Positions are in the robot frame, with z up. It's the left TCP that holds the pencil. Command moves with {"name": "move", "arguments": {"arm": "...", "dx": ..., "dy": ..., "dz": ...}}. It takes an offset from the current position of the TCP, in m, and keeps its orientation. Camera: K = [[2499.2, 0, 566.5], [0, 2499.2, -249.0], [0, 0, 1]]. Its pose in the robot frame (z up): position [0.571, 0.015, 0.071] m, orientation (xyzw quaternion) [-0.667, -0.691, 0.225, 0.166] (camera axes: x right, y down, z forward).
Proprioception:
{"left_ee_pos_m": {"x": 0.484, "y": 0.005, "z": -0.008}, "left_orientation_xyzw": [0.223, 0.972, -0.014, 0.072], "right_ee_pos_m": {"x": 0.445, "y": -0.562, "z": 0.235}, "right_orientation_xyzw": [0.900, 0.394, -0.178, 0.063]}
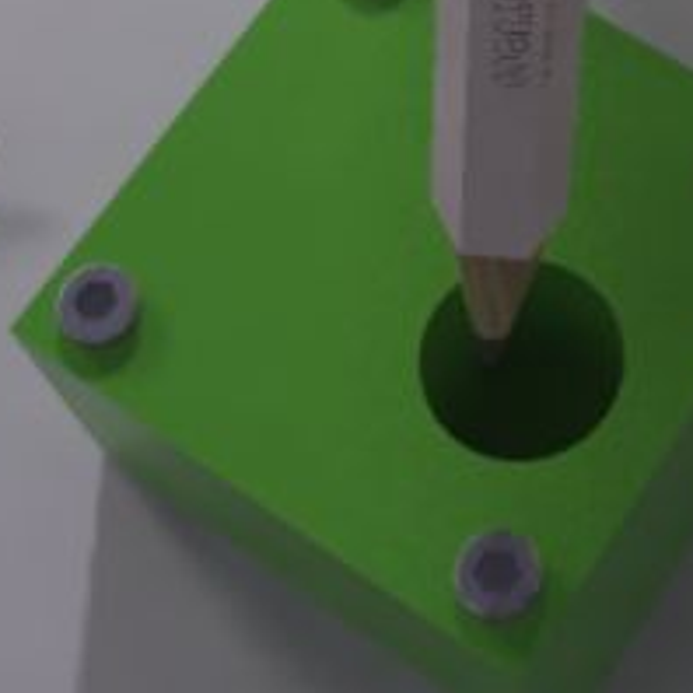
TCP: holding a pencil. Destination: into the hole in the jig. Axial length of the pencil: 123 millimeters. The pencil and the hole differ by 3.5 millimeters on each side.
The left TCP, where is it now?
{"x": 0.484, "y": 0.005, "z": -0.008}
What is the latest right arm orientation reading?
[0.900, 0.394, -0.178, 0.063]
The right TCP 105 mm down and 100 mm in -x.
{"name": "move", "arguments": {"arm": "right", "dx": -0.100, "dy": 0.000, "dz": -0.105}}
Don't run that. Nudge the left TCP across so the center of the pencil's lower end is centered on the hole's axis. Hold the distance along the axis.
{"name": "move", "arguments": {"arm": "left", "dx": -0.003, "dy": 0.001, "dz": 0.000}}
